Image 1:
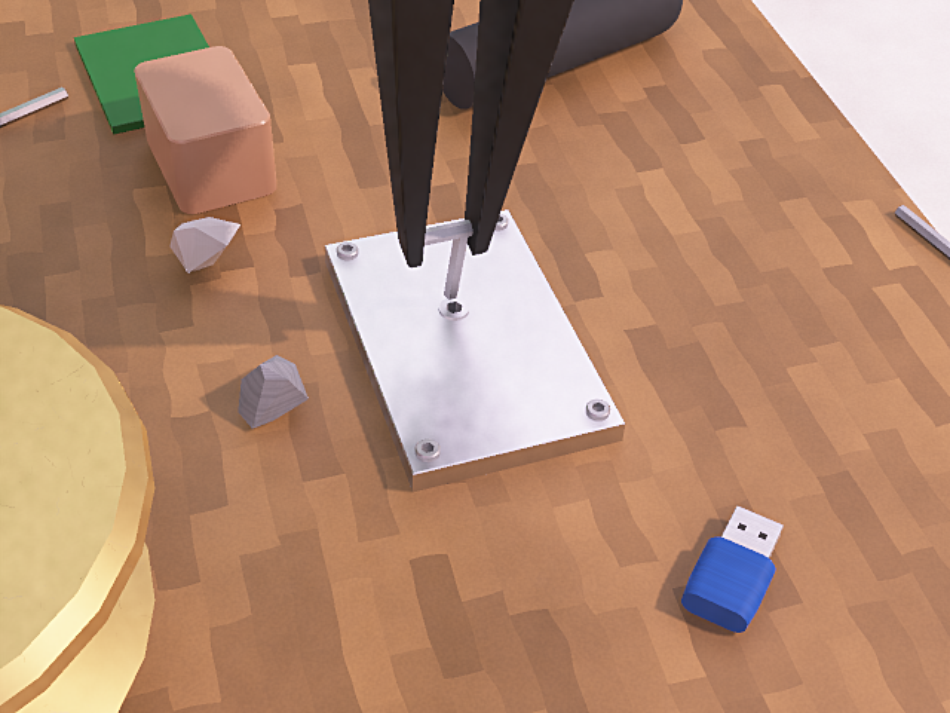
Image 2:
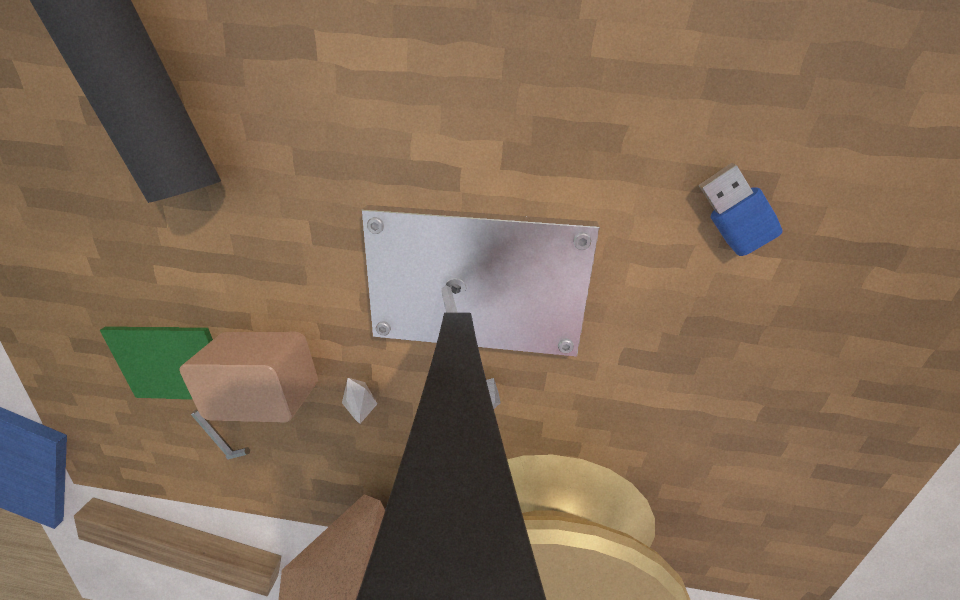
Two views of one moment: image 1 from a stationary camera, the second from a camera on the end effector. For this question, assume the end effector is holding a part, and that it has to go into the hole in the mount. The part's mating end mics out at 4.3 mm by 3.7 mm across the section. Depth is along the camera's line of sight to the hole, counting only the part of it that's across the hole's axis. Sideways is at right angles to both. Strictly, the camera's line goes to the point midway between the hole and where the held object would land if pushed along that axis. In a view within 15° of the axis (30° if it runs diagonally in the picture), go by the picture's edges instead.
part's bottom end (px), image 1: (450, 293)
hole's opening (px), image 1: (454, 307)
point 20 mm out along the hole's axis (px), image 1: (455, 252)
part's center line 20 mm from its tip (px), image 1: (457, 256)
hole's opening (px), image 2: (455, 288)
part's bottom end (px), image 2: (446, 289)
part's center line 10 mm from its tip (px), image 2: (449, 302)
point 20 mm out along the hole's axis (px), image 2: (446, 312)
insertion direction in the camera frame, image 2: [0.12, -0.46, 0.88]
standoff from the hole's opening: 2.0 mm
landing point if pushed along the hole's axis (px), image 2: (447, 287)
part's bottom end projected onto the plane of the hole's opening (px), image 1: (450, 299)
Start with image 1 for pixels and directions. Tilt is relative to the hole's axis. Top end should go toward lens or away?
away
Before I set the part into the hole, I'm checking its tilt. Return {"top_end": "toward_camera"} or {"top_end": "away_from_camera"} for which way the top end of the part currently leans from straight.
{"top_end": "toward_camera"}
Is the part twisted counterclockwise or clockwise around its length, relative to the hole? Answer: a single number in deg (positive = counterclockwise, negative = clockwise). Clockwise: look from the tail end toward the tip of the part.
0
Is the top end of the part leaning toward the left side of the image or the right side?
Right side
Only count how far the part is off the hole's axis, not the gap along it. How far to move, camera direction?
3.3 mm toward the camera.
